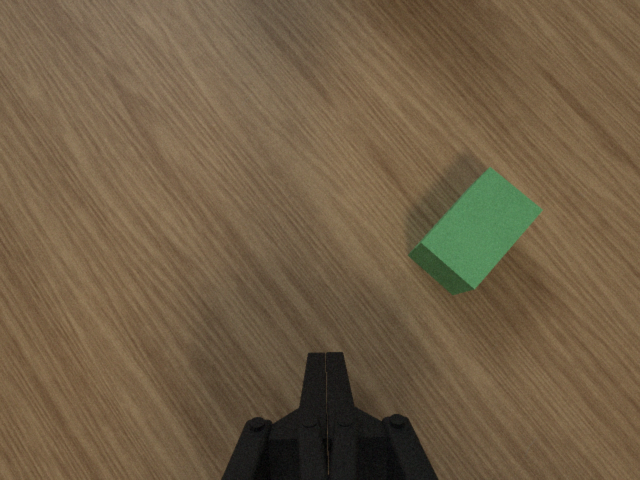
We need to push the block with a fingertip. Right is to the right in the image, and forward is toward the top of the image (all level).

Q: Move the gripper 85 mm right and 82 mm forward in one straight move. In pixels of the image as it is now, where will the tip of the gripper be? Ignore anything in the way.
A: [527, 174]

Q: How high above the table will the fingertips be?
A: 11 mm

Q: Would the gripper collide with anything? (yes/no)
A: yes
